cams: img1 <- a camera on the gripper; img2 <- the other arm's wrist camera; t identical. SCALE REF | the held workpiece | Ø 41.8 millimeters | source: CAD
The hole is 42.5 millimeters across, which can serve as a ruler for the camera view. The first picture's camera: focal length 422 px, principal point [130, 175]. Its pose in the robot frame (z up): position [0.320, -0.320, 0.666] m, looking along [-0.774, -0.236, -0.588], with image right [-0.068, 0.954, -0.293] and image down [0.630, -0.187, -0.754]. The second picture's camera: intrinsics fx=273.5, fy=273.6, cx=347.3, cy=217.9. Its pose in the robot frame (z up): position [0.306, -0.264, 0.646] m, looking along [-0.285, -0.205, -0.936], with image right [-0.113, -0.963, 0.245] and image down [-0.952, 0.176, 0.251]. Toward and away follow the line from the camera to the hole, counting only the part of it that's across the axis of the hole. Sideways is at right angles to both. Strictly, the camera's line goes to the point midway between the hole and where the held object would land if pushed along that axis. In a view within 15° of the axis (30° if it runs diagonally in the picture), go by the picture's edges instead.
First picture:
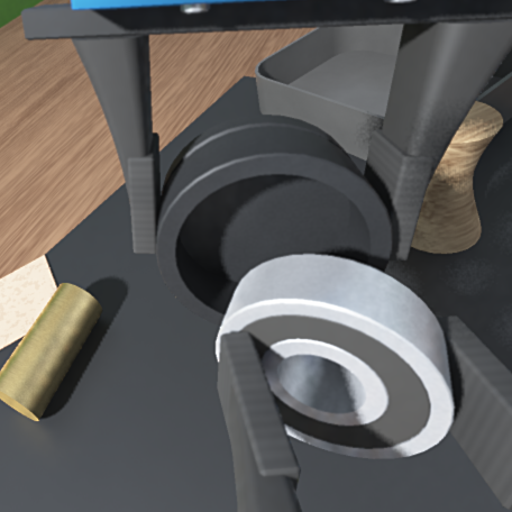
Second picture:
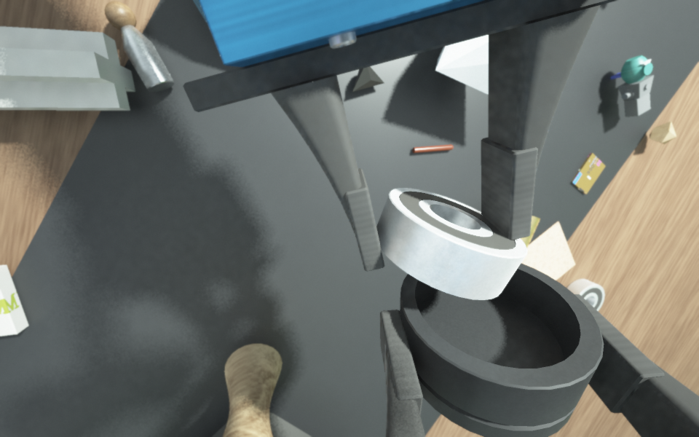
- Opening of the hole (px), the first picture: [269, 256]
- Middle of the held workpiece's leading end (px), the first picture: [327, 331]
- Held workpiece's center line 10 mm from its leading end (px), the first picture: [321, 369]
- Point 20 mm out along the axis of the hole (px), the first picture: [286, 325]
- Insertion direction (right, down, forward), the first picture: [0.12, -0.48, 0.87]
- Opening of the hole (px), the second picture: [489, 300]
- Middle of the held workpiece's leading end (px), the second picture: [435, 253]
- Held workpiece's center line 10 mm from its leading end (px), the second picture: [449, 226]
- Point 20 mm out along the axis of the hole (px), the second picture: [501, 243]
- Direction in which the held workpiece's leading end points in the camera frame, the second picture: [-0.29, 0.87, 0.40]
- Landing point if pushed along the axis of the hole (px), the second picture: [433, 275]
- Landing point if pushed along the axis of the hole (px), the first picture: [316, 300]

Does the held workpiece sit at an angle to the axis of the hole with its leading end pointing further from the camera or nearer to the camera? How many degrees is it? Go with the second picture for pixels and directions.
Nearer, 11.3°

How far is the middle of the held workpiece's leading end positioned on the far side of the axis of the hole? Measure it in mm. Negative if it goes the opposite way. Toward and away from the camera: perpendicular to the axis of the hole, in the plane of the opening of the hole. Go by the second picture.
6.0

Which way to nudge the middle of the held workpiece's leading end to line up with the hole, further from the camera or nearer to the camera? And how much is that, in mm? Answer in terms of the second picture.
Nearer, 6.0 mm

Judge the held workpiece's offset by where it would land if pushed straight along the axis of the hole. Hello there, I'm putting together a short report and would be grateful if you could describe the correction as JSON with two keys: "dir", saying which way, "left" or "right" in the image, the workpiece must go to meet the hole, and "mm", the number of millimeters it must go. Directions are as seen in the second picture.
{"dir": "right", "mm": 16.8}

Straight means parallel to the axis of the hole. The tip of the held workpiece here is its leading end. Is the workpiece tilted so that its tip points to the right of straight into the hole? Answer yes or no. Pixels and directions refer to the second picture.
no

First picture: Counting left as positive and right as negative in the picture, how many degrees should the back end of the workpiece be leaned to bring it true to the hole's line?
-20.0°
